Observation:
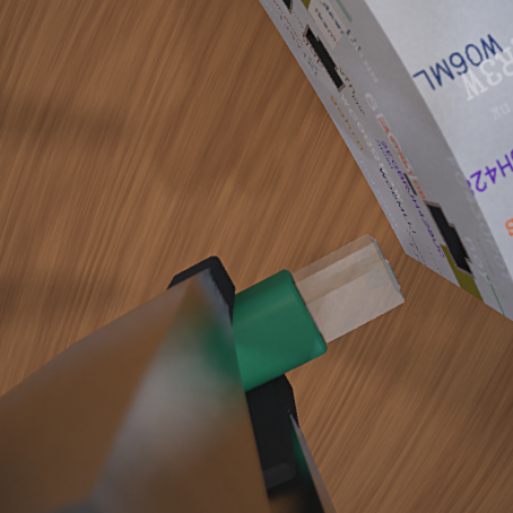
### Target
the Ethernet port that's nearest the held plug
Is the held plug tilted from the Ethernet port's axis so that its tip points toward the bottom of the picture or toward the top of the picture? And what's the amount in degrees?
2 degrees down
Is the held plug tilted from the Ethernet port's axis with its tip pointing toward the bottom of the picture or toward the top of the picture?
Down
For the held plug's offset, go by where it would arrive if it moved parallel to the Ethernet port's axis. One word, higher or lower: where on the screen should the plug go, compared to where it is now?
lower
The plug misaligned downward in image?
No
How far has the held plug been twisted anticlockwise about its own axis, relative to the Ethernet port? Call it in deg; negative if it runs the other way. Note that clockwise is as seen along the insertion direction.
-2
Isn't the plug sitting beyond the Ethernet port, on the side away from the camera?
Yes
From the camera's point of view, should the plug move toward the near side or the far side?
Toward the near side.
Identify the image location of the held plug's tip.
(386, 266)
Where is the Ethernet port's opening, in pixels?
(449, 238)
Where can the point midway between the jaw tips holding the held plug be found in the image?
(234, 336)
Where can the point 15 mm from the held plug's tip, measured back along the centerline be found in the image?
(307, 308)
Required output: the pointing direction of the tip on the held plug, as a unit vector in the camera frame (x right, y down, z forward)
[0.88, -0.47, -0.10]
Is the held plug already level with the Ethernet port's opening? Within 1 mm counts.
No
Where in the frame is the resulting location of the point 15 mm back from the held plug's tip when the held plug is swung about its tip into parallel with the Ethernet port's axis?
(309, 311)
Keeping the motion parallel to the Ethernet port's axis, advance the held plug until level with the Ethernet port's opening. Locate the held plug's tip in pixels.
(441, 233)
